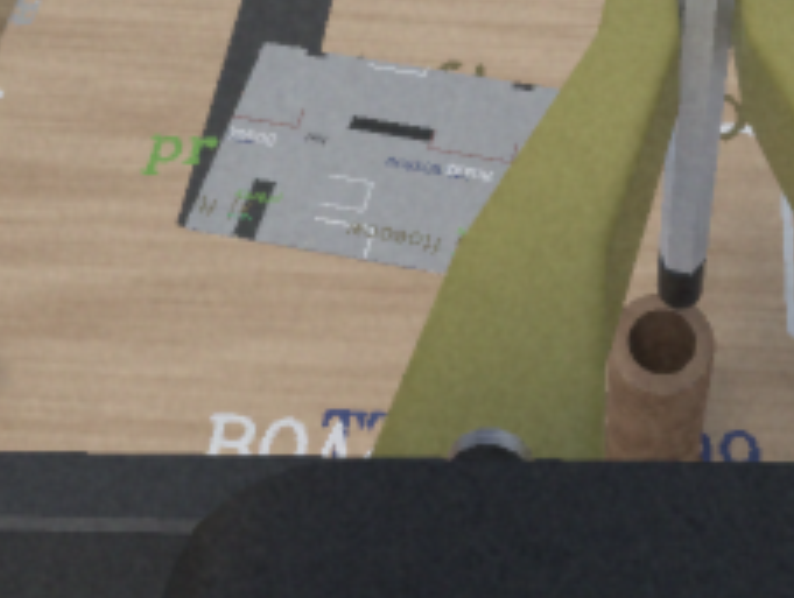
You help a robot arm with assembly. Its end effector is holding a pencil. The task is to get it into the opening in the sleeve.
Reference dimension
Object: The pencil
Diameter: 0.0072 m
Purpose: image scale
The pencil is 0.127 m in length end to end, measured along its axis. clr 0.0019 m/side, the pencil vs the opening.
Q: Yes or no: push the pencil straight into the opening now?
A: No. Move the pencil 1.9 mm left and 4.4 mm toward the camera. Then push it straight in.
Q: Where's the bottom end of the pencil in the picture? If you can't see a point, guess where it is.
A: [679, 290]
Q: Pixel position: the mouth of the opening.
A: [662, 341]
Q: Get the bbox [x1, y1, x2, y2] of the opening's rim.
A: [628, 309, 696, 374]
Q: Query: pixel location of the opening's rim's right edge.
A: [696, 345]
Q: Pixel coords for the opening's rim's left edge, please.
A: [628, 337]
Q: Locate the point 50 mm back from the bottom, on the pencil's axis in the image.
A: [694, 118]
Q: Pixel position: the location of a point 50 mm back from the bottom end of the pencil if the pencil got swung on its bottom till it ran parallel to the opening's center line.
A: [698, 111]
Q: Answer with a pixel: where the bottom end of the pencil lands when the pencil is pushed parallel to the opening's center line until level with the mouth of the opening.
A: [676, 317]
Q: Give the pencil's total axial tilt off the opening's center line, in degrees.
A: 1°
